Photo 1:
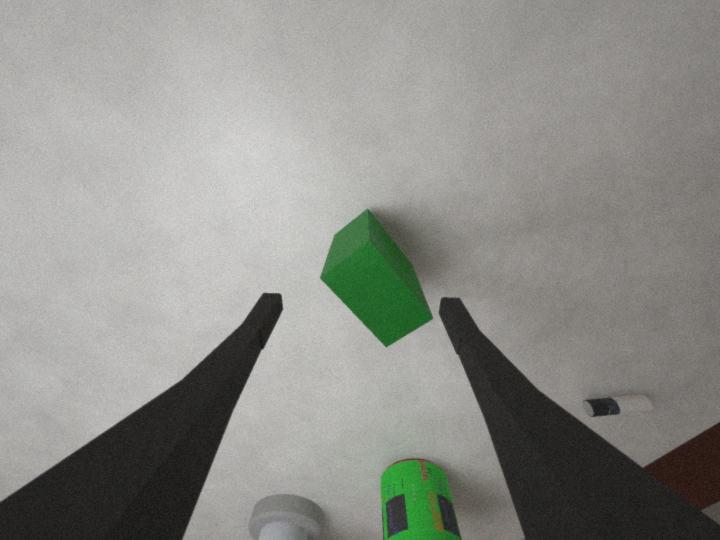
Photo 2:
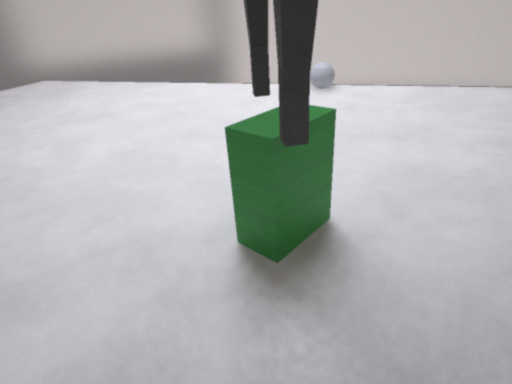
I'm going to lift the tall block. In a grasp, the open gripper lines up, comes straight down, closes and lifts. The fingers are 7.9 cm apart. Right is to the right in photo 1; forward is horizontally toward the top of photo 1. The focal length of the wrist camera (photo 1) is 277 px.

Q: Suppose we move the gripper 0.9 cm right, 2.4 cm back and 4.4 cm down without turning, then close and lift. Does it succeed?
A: No.

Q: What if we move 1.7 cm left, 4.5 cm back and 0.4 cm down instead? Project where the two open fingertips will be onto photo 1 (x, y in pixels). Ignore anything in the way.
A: [265, 364] and [400, 368]

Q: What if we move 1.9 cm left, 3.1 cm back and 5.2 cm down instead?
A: [280, 301] and [390, 304]
